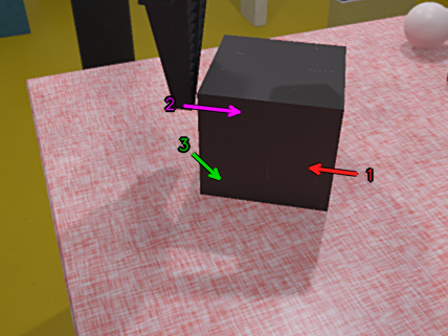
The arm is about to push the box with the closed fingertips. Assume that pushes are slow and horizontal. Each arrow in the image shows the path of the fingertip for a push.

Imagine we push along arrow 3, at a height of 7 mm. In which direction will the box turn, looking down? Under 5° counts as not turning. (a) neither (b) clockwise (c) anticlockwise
c
